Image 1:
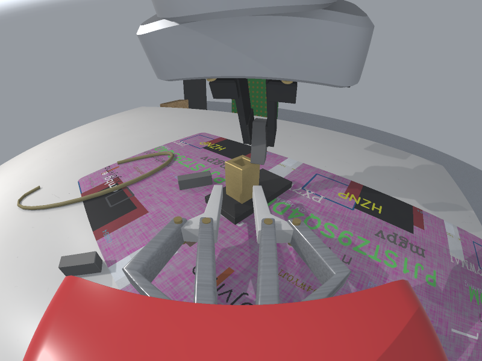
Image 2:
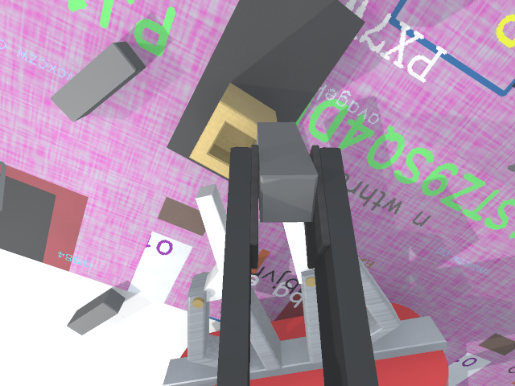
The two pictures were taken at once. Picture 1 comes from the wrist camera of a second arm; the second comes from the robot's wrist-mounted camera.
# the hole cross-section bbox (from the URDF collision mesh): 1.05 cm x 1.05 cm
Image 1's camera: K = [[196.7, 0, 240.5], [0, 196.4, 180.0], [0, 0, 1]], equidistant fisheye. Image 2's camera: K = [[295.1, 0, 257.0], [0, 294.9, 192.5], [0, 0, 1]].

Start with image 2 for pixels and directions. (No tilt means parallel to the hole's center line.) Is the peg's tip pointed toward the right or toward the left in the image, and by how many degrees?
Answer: Toward the left, 1.9°
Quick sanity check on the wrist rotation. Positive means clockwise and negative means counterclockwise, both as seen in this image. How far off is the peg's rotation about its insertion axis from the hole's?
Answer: -31.5°
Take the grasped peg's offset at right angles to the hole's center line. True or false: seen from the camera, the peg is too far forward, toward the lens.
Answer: True
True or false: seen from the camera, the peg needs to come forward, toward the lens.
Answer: False
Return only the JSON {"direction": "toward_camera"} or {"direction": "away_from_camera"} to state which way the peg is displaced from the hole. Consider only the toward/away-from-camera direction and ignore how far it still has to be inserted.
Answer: {"direction": "toward_camera"}
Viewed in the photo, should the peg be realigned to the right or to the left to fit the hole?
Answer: Left
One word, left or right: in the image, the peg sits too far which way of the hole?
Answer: right
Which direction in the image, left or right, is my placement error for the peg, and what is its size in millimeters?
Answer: Right, 11.4 mm
